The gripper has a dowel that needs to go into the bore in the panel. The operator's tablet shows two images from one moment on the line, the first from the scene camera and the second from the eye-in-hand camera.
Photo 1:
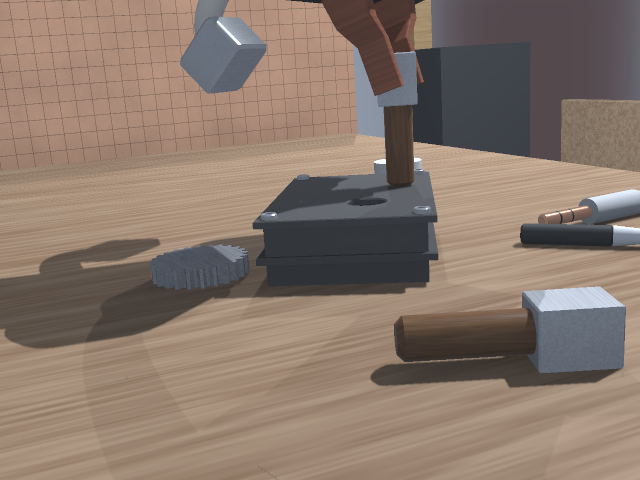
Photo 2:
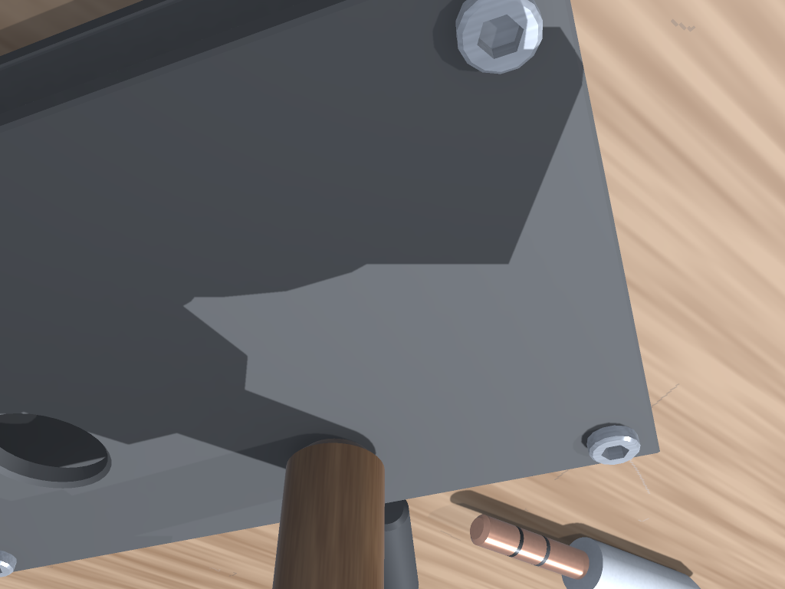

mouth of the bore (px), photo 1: [366, 201]
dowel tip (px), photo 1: [400, 185]
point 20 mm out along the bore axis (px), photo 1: [364, 153]
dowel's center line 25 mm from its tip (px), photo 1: [398, 130]
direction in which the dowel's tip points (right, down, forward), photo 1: [0.07, 0.97, 0.24]
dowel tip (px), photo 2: [336, 457]
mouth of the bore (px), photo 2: [41, 453]
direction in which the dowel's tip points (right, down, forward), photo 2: [0.00, -0.71, 0.70]
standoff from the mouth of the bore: 0.1 mm
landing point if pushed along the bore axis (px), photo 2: [336, 456]
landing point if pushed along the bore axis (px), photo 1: [400, 185]
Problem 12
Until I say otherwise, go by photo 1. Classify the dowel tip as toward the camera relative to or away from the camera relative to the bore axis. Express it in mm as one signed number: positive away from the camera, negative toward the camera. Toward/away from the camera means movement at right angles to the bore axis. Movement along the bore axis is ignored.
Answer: 35.2
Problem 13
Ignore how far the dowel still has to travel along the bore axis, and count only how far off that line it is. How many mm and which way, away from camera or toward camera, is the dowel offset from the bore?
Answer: 35.2 mm away from the camera.
